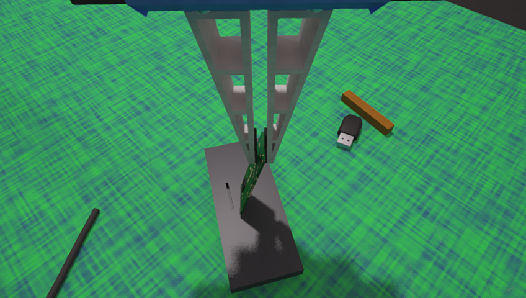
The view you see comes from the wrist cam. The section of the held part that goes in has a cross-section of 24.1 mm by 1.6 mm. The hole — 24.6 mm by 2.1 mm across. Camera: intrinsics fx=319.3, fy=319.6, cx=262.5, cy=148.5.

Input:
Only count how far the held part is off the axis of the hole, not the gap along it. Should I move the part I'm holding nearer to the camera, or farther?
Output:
I should move it farther.

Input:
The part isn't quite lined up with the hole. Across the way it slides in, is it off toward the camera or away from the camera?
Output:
toward

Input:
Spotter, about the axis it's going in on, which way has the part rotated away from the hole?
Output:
Clockwise

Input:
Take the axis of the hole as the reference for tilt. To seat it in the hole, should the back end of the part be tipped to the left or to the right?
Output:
left

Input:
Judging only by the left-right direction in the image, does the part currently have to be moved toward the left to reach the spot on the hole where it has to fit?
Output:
Yes

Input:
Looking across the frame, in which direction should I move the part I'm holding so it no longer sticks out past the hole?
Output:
To the left.

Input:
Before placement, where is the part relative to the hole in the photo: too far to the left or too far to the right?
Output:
It's too far to the right.
